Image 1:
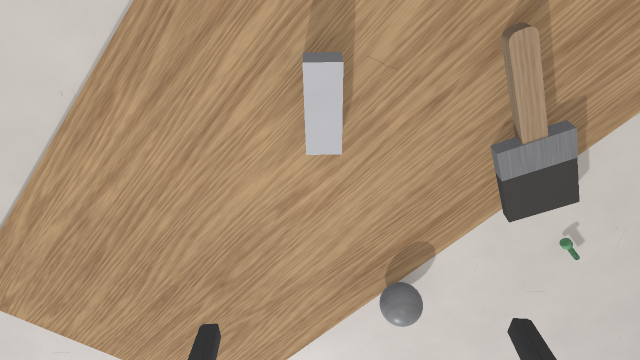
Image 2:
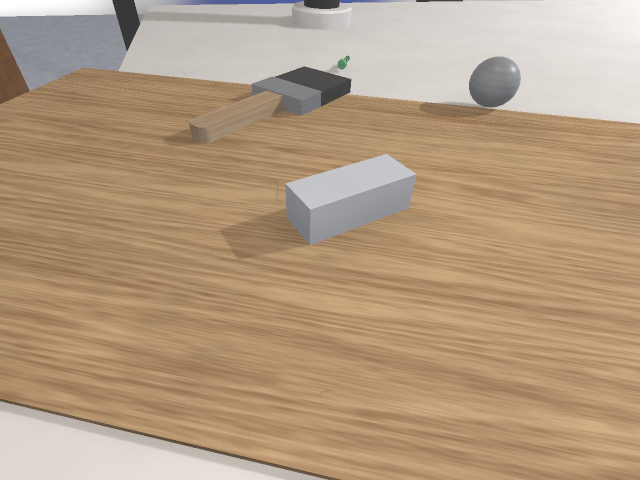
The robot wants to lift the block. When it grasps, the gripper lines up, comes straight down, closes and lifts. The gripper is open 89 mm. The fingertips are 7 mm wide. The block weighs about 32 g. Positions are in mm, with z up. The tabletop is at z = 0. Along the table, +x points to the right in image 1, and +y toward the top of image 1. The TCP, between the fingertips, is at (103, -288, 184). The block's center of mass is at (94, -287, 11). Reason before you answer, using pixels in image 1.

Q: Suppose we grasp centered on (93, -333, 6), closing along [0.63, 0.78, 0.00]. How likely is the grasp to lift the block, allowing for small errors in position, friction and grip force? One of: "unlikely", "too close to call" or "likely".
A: Open fingertips: (286, 197) and (361, 117)
Their height above the table: 6 mm
Way in: clear.
The fingers overlap it by 16 mm from their tips.
They only catch its edge, so the first finger pushes it aside.
Answer: unlikely
